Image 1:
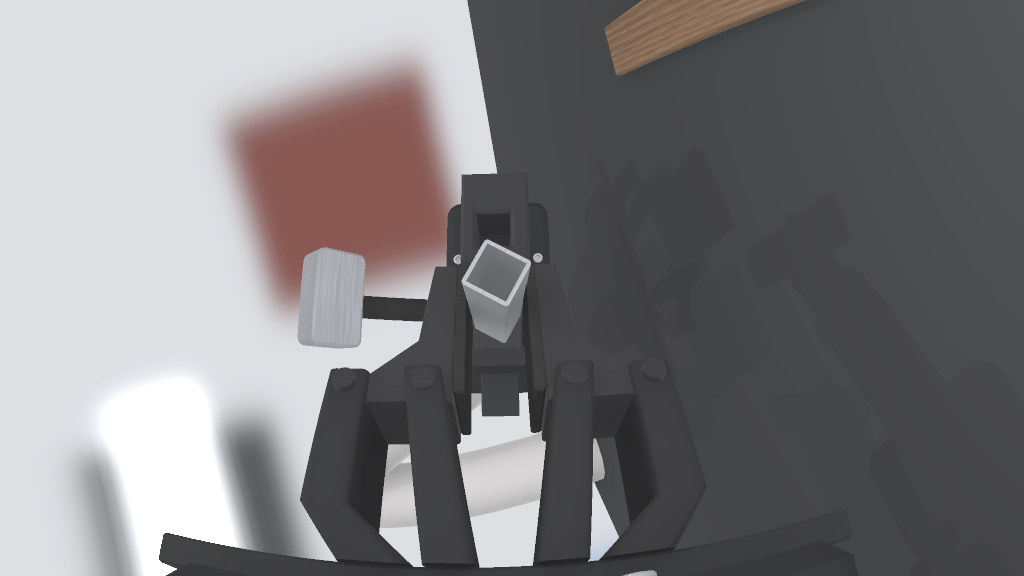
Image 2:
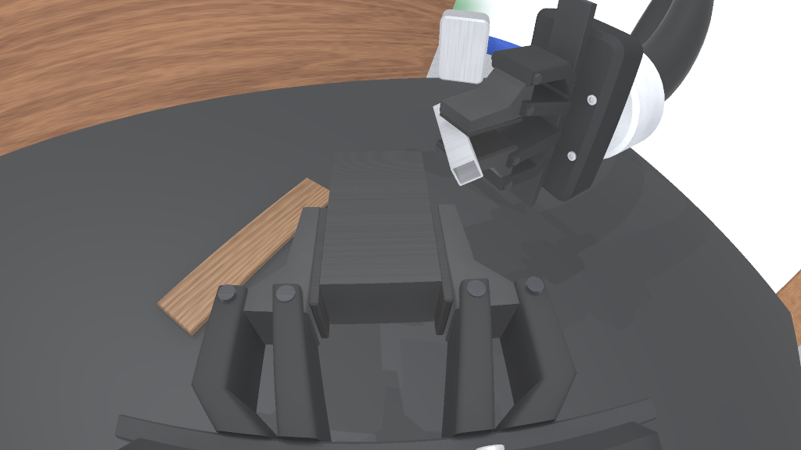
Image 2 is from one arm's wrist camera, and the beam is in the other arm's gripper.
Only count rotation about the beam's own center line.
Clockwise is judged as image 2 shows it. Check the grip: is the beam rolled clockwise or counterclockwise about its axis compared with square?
counterclockwise
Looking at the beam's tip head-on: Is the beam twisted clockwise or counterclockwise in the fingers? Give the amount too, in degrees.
counterclockwise, 30°
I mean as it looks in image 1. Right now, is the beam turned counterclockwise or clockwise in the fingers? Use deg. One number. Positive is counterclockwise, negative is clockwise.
-30
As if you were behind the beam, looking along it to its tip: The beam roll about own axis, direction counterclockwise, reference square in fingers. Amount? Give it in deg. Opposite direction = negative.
-30
